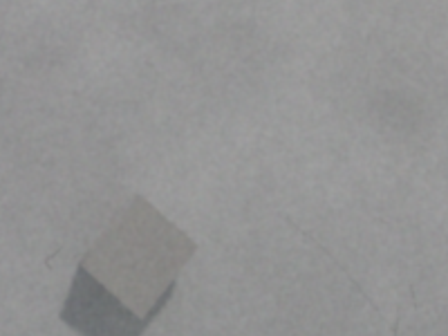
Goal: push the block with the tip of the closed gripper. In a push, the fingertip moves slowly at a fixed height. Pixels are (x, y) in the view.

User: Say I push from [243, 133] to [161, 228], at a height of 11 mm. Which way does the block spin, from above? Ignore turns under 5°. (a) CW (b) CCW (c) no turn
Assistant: c
